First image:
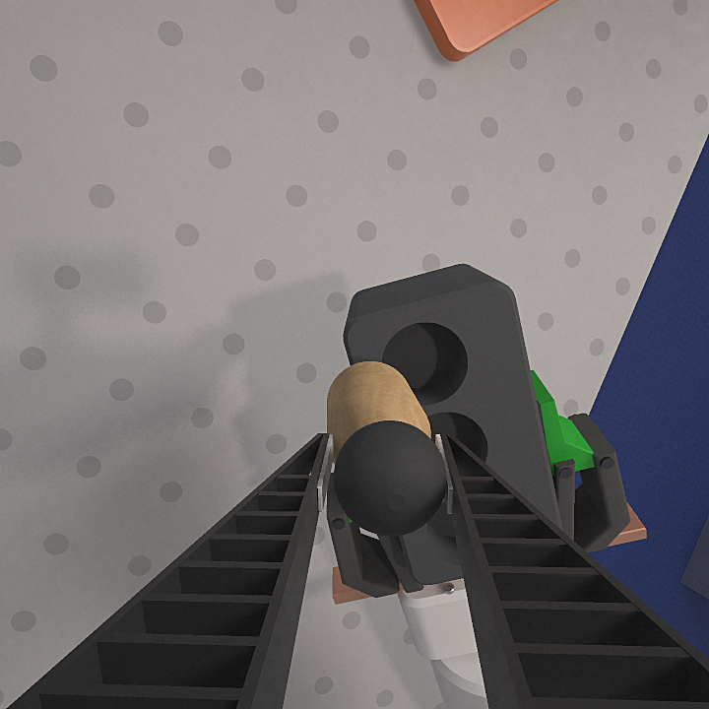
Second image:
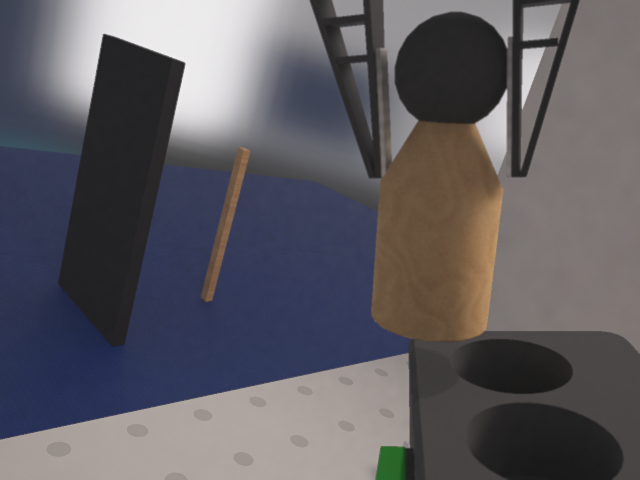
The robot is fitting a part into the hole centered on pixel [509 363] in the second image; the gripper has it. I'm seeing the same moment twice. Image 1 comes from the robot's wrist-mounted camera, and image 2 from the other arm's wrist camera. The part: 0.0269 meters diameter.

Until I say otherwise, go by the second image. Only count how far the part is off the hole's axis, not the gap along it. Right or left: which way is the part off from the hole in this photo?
It's off to the left.
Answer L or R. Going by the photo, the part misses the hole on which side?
L
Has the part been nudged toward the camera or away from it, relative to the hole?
Toward it
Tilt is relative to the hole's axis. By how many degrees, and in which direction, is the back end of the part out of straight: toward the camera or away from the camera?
2.2°, away from the camera
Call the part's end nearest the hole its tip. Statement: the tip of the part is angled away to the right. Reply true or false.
false
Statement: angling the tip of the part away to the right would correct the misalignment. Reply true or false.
true
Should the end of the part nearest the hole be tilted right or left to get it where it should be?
right
